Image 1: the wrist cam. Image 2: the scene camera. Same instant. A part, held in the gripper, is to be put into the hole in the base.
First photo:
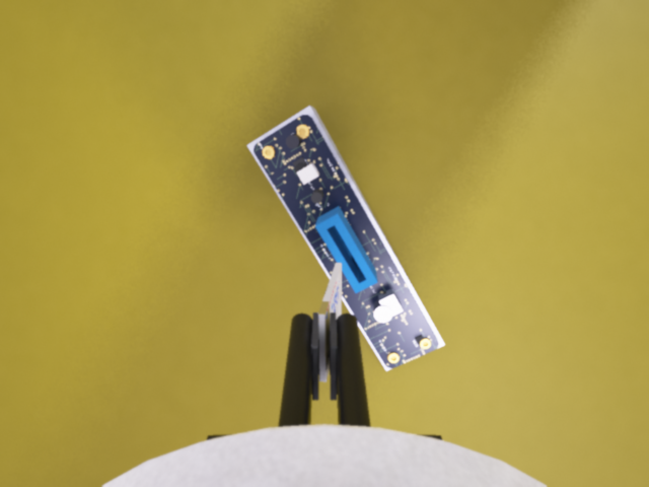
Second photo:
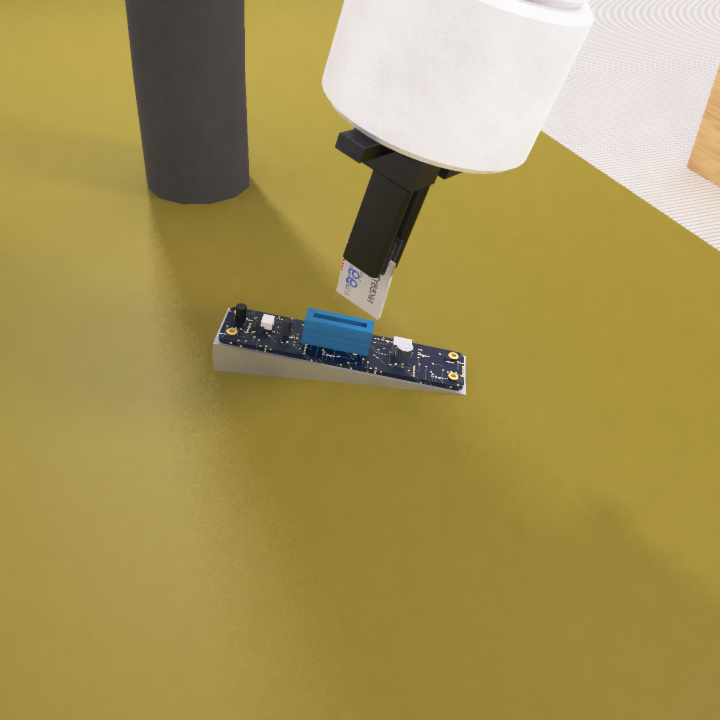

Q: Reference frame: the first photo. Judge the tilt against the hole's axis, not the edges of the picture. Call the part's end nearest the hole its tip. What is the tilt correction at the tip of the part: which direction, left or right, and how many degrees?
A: Left, 6°

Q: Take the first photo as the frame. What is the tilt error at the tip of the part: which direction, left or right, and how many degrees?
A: Right, 6°

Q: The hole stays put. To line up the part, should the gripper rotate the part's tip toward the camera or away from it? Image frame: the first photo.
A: Rotate the tip 6° away from the camera.

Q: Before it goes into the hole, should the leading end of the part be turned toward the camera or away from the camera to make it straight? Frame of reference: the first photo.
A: away

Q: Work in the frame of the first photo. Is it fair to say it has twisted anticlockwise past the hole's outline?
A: No

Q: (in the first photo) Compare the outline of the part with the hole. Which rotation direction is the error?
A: Clockwise

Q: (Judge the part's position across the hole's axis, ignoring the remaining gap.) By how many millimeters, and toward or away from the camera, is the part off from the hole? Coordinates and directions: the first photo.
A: 9 mm away from the camera.

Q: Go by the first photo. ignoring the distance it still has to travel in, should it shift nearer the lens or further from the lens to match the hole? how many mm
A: nearer the lens, 9 mm

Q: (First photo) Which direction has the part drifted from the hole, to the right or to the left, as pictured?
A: It has drifted to the left.

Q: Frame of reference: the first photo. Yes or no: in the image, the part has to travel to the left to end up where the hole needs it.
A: No
